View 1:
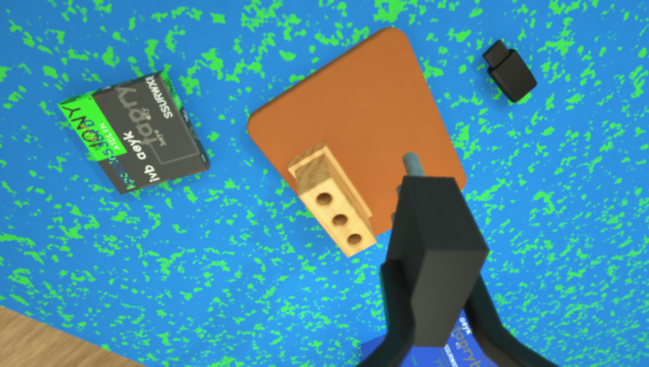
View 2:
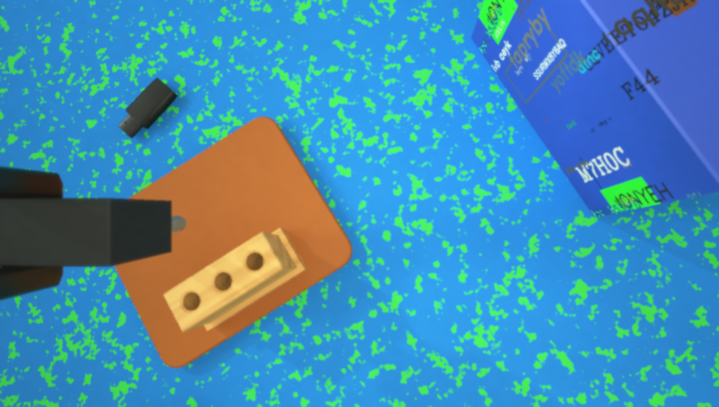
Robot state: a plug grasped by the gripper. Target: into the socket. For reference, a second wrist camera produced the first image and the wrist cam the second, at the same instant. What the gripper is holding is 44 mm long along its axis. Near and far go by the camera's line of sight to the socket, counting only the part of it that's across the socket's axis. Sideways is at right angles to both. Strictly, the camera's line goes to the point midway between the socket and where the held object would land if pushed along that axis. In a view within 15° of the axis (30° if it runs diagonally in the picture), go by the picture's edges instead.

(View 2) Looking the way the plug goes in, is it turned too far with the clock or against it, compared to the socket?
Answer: With it

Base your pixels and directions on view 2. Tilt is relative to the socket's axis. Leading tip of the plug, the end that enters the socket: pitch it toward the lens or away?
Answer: Toward the lens

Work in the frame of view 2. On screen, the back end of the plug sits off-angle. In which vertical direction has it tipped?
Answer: Down

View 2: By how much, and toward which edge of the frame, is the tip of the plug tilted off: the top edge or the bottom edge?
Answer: 7° toward the top edge

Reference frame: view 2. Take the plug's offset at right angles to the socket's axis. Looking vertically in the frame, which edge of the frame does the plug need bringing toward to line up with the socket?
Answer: The bottom edge

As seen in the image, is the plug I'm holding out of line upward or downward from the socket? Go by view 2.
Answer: upward

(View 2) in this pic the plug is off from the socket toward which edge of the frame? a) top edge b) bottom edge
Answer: a

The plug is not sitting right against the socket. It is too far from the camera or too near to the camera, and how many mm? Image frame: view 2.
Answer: Too far from the camera, by 22.0 mm.

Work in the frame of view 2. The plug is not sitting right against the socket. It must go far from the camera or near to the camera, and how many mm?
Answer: Near to the camera, by 22.0 mm.

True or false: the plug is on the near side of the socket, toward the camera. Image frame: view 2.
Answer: False
